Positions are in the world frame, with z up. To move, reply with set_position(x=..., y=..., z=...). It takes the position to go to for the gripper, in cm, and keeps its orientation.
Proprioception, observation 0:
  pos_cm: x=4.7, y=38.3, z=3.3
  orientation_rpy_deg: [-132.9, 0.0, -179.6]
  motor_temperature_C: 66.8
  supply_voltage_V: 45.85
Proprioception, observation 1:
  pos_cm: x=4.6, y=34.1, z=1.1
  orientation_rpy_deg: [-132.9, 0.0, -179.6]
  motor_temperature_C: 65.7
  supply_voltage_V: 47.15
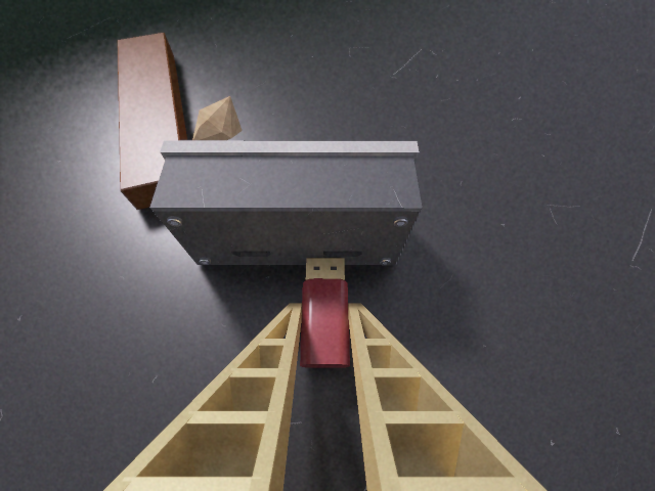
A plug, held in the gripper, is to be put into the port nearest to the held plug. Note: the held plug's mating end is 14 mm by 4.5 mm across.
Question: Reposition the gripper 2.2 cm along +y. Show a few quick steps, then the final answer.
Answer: Now at x=4.6, y=34.1, z=1.1
Move by x=0.0, y=2.2, z=0.0
x: 4.6 + 0.0 = 4.6
y: 34.1 + 2.2 = 36.3
z: 1.1 + 0.0 = 1.1
So: set_position(x=4.6, y=36.3, z=1.1)
